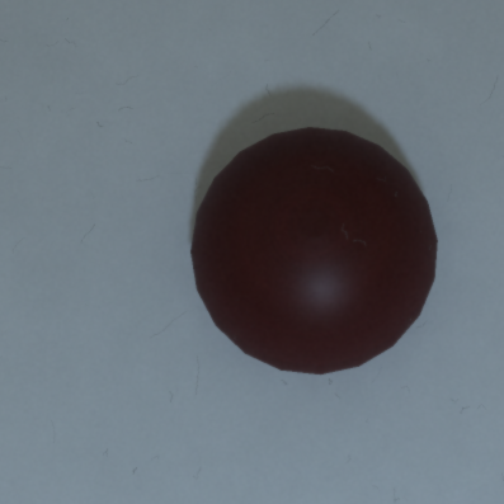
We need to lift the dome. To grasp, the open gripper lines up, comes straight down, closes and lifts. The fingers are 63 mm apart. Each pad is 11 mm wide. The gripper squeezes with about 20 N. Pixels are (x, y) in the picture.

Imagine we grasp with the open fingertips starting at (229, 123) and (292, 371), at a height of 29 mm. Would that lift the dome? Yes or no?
No
